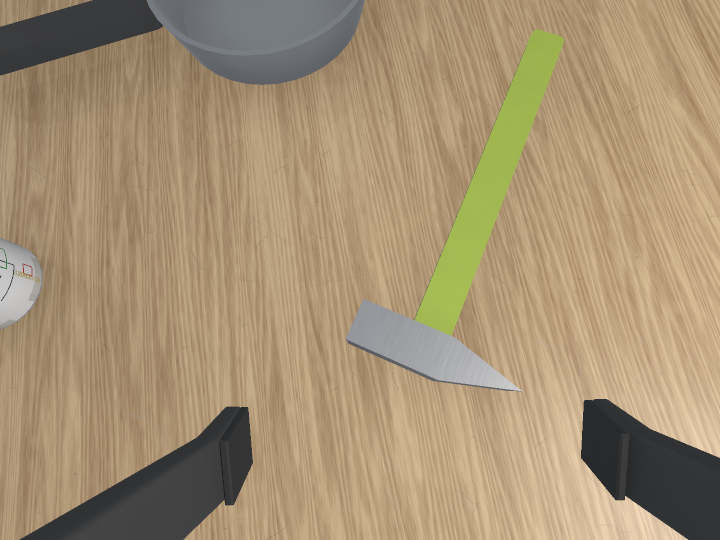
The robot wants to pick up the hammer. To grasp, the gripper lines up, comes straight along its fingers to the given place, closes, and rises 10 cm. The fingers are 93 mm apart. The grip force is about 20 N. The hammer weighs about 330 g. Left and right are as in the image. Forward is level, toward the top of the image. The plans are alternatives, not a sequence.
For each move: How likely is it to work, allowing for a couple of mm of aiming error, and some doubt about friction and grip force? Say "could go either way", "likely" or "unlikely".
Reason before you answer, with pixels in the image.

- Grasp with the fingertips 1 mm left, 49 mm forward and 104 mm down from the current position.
Open fingertips: (309, 321) and (478, 317)
Their height above the table: 8 mm
Way in: clear.
The fingers overlap it by 21 mm from their tips.
Width at the pads: 61 mm
Once gripped, the pads press on it about 10° from head-on.
Weight: about 330 g
Center of mass: (428, 323)
The pads can hold that.
Answer: likely

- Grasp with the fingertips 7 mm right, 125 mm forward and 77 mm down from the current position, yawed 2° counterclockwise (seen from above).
Open fingertips: (320, 176) and (493, 165)
Their height above the table: 35 mm
Way in: clear.
Between the pads: nothing. They close 15 mm short of it.
Answer: unlikely

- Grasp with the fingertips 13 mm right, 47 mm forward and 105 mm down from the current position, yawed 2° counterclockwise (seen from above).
Open fingertips: (334, 326) and (503, 316)
Their height above the table: 7 mm
Way in: clear.
The fingers overlap it by 21 mm from their tips.
Width at the pads: 63 mm
Once gripped, the pads press on it about 10° from head-on.
Weight: about 330 g
Center of mass: (428, 323)
The pads can hold that.
Answer: likely
